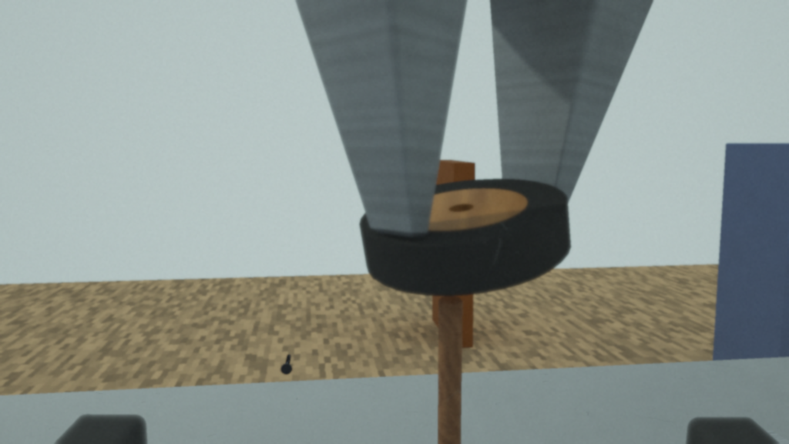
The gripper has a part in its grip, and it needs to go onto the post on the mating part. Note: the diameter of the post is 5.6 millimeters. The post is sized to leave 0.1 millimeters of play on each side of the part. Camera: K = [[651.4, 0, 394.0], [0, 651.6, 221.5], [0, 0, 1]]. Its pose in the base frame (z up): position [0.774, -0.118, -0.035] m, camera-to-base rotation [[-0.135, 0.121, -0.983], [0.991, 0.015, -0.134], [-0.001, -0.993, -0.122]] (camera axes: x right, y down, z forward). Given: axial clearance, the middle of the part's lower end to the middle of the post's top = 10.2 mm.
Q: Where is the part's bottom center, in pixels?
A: (466, 253)

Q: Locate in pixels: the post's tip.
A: (450, 298)

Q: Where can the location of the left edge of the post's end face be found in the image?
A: (441, 297)

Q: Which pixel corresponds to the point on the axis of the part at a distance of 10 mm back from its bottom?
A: (462, 213)

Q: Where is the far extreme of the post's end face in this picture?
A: (450, 295)

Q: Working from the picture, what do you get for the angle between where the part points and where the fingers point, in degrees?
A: 19°

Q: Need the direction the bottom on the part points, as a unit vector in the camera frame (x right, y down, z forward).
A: [0.15, 0.94, 0.30]

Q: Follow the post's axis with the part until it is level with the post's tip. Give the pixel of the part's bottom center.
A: (466, 295)

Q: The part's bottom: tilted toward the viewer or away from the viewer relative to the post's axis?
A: Away

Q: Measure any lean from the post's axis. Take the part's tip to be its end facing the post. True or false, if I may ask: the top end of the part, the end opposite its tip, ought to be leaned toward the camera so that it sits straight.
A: False

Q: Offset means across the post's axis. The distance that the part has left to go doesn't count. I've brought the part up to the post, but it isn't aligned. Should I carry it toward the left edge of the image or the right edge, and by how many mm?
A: The left edge, 3.7 mm

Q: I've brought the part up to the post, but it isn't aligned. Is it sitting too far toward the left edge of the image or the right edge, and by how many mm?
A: The right edge, 3.7 mm

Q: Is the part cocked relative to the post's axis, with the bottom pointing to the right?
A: Yes

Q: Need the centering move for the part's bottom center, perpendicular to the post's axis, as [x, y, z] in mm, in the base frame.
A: [2.6, -3.6, 0.0]

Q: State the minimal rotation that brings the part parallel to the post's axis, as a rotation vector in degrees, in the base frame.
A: [-7, -12, 0]

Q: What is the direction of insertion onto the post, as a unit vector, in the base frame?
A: [0.00, 0.00, -1.00]

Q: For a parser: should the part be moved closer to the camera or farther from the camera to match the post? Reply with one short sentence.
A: It should be moved closer to the camera.

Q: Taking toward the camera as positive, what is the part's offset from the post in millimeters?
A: -2.5 mm
